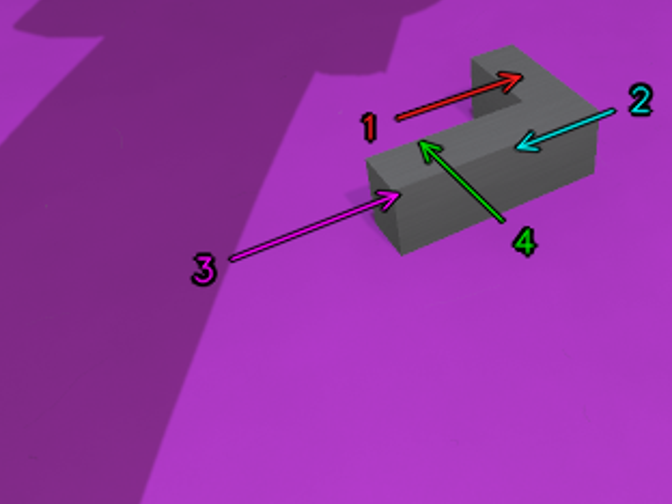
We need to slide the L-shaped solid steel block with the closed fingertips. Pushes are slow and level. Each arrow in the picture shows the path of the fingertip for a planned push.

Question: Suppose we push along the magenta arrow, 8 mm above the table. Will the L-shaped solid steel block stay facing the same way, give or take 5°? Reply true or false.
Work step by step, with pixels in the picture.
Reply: The push goes from [231, 259] to [397, 194].
In the picture, it goes mostly right.
The center of mass is at [498, 145]. Projected to the push's height, it's at [498, 156].
The push's line passes through the center of mass.
Pushing right, through the center of mass, slides it with almost no turn.
Answer: true
